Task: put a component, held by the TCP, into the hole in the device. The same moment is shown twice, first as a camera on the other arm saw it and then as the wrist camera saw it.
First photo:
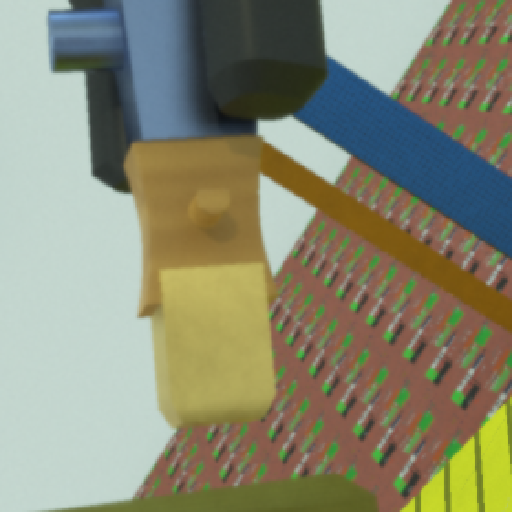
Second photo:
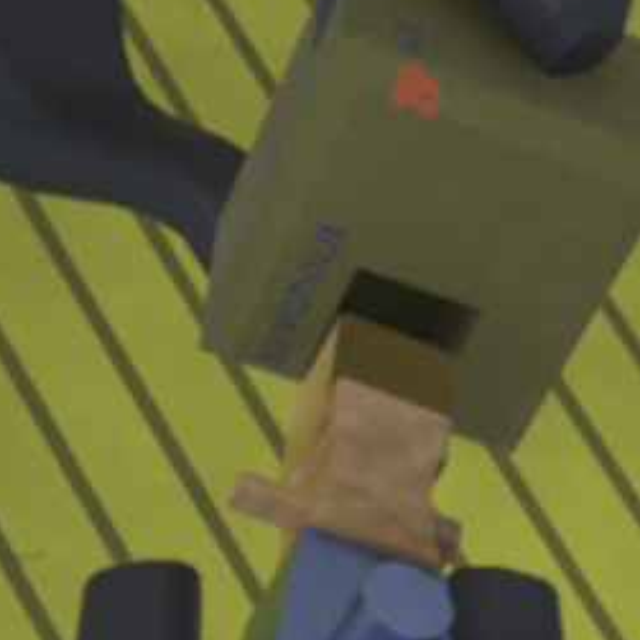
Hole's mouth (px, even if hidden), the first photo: [238, 491]
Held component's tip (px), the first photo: [217, 423]
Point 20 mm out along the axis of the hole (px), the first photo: [208, 283]
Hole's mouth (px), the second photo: [394, 339]
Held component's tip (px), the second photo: [375, 365]
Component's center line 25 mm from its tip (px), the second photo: [345, 593]
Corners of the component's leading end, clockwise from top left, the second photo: [349, 312], [439, 348], [400, 416], [312, 382]
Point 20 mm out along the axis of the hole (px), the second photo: [392, 502]
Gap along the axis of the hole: 6.4 mm
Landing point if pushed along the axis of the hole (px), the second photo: [376, 317]
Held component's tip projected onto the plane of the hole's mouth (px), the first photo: [227, 491]
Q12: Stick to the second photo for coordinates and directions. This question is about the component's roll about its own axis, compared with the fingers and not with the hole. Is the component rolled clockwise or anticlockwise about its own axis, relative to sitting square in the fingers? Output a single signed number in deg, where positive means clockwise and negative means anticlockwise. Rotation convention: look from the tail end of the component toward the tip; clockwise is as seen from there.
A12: 21
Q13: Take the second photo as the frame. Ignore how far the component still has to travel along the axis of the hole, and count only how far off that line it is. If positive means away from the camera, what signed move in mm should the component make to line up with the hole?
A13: +2.1 mm
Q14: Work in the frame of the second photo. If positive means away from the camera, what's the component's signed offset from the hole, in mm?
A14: -2.1 mm
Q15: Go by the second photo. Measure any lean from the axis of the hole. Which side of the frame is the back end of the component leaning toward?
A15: Left
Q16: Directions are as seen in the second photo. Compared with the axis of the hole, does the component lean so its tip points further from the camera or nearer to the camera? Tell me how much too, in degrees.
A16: Nearer, 1°
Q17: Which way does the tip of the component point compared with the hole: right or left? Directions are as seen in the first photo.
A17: Left
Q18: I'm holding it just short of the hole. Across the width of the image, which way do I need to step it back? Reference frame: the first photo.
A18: To the right.
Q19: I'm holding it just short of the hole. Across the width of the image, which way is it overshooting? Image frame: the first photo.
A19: To the left.
